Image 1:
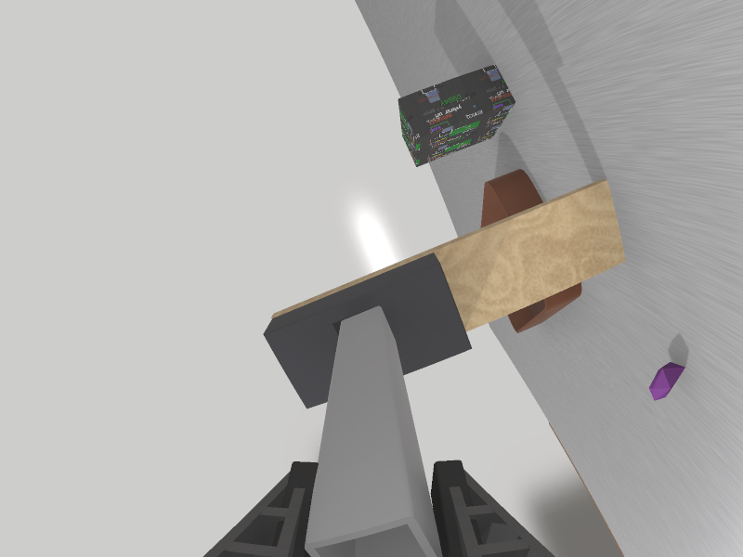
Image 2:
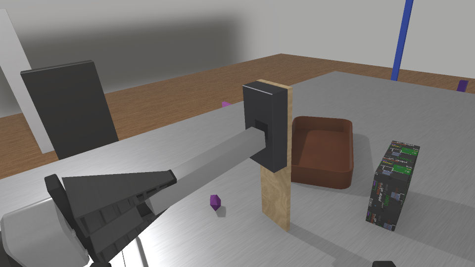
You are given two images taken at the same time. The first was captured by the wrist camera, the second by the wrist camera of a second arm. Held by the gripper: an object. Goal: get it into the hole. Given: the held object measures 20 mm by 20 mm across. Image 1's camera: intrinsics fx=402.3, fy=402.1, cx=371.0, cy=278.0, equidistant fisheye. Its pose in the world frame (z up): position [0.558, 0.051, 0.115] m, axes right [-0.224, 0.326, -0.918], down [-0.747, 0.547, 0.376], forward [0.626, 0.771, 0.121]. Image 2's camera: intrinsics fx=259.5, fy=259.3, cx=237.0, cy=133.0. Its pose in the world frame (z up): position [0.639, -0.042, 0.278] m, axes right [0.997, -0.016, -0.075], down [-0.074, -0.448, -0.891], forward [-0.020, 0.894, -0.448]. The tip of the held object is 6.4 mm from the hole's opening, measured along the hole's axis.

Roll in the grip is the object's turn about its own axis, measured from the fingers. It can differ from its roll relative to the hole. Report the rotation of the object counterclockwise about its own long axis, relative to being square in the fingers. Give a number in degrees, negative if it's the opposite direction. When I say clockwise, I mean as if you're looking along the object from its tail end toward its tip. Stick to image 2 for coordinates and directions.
22

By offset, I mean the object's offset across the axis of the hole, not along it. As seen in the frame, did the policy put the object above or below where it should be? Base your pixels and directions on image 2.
Below

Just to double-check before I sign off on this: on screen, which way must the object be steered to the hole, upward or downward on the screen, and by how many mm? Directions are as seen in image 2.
Upward, 5 mm

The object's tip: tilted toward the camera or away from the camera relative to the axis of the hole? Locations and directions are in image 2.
away

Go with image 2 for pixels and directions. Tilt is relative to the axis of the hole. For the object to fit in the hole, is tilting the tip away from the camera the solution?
No

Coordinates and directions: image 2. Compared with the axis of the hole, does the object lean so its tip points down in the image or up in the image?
up
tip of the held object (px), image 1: [368, 332]
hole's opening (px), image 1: [361, 334]
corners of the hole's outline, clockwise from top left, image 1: [332, 323], [372, 307], [389, 344], [350, 359]
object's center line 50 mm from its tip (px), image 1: [370, 379]
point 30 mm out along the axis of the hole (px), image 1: [359, 364]
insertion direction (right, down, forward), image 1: [0.01, -0.29, 0.96]
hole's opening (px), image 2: [261, 130]
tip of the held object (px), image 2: [258, 137]
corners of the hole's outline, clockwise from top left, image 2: [254, 119], [267, 124], [268, 142], [255, 135]
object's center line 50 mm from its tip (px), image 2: [222, 157]
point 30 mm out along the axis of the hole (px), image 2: [239, 139]
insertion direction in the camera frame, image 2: [0.80, -0.32, 0.50]
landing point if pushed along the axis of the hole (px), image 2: [262, 135]
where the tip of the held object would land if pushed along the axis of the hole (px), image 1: [368, 326]

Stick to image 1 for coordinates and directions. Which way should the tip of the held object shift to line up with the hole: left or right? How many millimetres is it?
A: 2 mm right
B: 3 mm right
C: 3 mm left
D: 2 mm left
C

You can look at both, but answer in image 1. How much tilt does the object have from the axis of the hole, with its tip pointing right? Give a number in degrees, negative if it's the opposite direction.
-1
